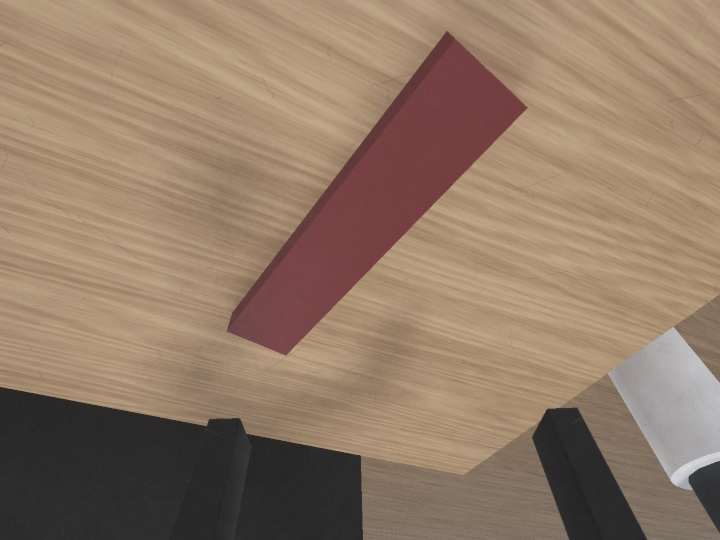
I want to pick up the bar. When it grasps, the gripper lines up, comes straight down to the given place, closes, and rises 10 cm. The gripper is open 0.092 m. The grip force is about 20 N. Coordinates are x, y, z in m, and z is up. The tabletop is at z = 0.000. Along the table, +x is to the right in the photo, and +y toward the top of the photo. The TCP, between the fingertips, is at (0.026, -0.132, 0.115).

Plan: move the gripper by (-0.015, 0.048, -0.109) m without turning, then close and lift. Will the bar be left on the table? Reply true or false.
true

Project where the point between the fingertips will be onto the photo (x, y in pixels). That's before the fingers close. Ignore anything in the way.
(342, 141)

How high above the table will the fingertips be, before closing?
0.006 m

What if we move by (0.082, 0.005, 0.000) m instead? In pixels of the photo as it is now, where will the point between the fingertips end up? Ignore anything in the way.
(657, 415)

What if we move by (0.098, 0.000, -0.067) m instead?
(600, 281)
